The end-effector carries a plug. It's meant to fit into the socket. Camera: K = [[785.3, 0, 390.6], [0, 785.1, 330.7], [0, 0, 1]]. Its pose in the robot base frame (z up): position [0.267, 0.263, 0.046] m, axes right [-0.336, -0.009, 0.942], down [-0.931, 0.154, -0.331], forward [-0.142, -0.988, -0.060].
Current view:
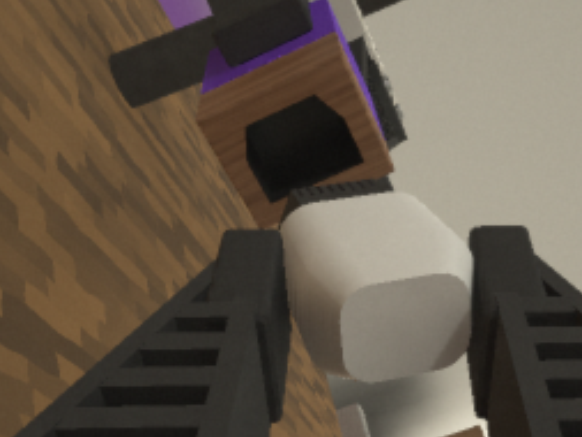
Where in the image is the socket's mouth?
[299, 148]
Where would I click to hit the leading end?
[335, 227]
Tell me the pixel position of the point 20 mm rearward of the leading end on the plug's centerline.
[372, 280]
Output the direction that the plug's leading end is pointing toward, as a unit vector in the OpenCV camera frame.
[-0.28, -0.43, 0.86]
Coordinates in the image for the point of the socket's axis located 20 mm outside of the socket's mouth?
[304, 202]
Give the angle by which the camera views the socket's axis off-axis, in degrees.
22
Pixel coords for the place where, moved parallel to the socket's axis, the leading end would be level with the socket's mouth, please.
[327, 171]
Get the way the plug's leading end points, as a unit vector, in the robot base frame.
[0.38, -0.91, -0.18]
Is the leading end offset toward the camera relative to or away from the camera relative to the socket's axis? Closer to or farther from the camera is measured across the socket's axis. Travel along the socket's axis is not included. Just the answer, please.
away
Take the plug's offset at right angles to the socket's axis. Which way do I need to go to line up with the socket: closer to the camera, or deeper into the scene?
Closer to the camera.
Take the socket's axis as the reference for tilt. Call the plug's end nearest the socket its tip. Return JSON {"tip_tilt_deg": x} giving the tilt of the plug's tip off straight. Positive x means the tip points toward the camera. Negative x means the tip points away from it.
{"tip_tilt_deg": -8}
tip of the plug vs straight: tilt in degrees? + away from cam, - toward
+8°
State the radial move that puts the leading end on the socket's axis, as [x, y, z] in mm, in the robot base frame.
[4.7, 2.4, -2.8]
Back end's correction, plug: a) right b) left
b
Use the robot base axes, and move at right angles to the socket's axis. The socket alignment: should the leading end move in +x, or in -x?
+x
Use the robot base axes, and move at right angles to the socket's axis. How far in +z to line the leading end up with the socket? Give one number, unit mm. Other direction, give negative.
-2.8
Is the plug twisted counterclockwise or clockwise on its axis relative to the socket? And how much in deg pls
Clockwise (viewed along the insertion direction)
21° clockwise
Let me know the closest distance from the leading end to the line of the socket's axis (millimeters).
6.0
